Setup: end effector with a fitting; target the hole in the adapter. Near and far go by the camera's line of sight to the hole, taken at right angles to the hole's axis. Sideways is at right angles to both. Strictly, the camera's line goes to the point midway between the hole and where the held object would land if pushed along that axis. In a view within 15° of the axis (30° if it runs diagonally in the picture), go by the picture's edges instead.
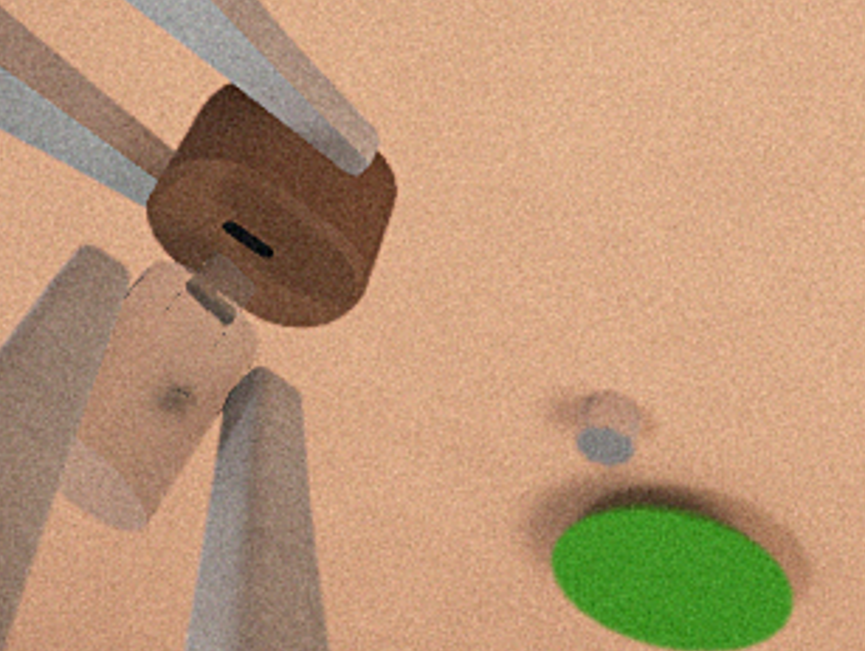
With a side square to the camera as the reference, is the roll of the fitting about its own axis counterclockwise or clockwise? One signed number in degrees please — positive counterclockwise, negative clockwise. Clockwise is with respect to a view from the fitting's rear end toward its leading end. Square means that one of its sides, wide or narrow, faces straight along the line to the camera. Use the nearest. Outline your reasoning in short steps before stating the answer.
Across its leading end, its midline runs from (212, 252) to (254, 291)
Square to the camera, that would run from (210, 254) to (256, 289)
So it's rolled about 10° clockwise
=> -10
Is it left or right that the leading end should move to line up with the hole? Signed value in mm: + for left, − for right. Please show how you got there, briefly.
Leading end at (233, 271), hole at (248, 239)
Gap along the axis ≈ 5.0 mm
Pushed straight in, it lands at (248, 240)
Its miss has a component of 0.0 px right
Scale that way ≈ 9.14 px/mm
Offset = 0.0 / 9.14 = 0.0 mm
=> 0.0
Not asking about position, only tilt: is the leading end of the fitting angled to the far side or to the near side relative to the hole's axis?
Far side
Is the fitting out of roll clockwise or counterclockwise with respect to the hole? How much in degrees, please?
3° clockwise
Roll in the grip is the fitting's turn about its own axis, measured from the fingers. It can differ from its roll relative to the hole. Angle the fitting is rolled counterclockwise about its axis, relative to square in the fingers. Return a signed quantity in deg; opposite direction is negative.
0
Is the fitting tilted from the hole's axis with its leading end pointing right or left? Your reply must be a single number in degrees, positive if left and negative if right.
-9
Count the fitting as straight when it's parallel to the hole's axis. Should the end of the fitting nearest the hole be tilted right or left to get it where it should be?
left
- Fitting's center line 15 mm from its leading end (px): (163, 364)
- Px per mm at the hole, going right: 9.1
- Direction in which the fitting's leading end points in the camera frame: [0.38, -0.55, 0.74]
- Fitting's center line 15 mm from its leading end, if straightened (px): (183, 379)
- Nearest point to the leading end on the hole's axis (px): (233, 271)
